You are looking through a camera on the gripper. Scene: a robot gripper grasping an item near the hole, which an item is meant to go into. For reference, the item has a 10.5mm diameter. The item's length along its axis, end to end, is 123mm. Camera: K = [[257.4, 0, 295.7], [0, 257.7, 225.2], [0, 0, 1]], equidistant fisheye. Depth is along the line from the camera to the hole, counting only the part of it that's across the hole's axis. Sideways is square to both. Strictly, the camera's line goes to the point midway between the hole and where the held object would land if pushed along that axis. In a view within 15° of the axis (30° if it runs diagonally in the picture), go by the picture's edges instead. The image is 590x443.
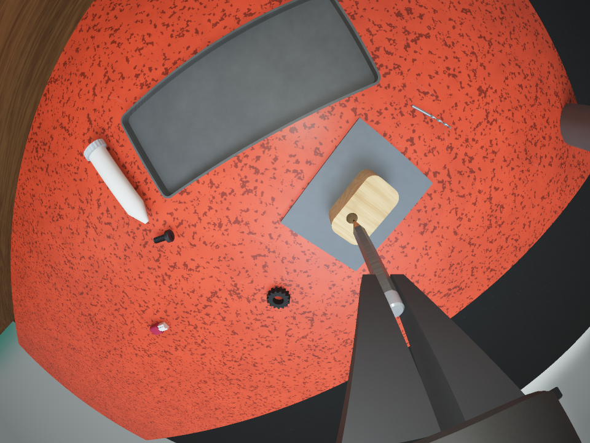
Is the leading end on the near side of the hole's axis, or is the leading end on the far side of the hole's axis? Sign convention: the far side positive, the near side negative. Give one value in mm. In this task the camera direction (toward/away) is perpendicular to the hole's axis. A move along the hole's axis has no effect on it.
-1.0
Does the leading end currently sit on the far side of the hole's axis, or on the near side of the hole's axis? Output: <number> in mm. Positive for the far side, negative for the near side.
-1.0
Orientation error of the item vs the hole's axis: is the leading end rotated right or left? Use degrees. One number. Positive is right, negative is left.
0
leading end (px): (353, 220)
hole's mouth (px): (351, 218)
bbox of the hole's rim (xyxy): [346, 212, 357, 223]
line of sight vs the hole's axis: 25°
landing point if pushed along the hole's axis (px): (352, 217)
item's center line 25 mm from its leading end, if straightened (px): (359, 231)
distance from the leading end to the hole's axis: 1.2 mm
